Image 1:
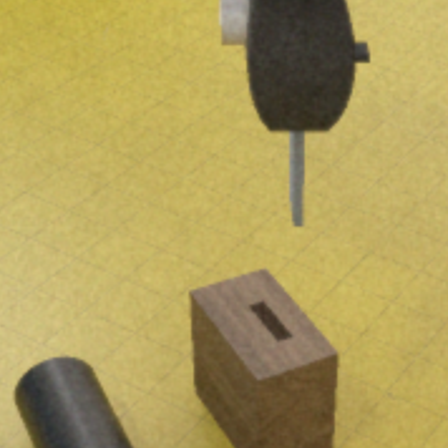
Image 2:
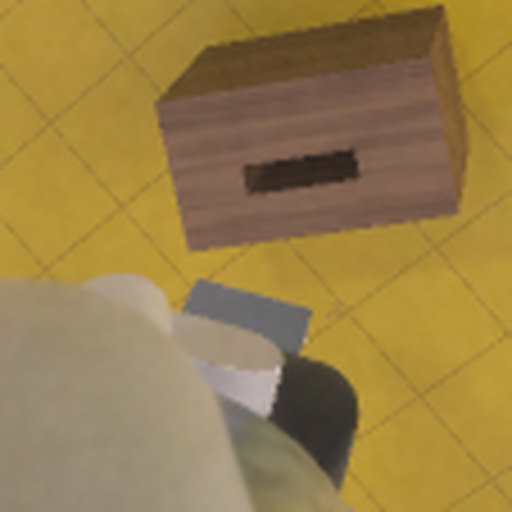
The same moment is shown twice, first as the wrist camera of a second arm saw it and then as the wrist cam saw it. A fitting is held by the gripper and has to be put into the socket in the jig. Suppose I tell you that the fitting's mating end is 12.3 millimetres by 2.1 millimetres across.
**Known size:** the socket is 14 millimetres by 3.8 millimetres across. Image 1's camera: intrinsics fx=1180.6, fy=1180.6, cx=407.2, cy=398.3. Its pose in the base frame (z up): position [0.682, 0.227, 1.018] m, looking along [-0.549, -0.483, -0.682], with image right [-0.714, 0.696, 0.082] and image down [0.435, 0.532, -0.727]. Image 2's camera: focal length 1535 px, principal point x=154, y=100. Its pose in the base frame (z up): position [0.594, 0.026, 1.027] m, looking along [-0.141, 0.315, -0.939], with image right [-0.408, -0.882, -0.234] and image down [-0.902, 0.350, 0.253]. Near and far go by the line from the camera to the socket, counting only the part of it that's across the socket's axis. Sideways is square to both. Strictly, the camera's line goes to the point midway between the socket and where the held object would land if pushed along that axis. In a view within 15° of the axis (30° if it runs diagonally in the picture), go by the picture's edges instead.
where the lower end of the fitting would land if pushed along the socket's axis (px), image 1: x=293, y=319
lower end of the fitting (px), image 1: x=295, y=210
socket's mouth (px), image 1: x=270, y=321
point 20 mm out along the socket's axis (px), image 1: x=271, y=247
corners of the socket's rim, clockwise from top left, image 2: x=241, y=166, x=354, y=148, x=360, y=179, x=247, y=196
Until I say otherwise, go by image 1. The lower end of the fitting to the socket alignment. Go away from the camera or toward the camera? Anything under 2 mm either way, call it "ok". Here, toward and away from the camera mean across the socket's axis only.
ok
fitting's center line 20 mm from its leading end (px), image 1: x=296, y=122
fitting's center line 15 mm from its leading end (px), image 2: x=229, y=362
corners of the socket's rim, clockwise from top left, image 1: x=248, y=305, x=263, y=300, x=293, y=337, x=278, y=342
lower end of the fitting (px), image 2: x=253, y=302
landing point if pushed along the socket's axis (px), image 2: x=294, y=212
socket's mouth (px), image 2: x=300, y=172
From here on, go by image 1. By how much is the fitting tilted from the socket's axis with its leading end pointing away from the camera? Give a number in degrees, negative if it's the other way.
-1
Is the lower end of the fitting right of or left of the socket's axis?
right
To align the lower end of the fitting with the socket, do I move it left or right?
left
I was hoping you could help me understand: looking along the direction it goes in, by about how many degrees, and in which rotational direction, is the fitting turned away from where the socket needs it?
24° clockwise
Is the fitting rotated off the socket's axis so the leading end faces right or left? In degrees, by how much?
right, 1°
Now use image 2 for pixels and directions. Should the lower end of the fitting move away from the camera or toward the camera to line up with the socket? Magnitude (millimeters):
toward, 5 mm
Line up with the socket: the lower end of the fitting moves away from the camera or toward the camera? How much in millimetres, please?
toward, 5 mm
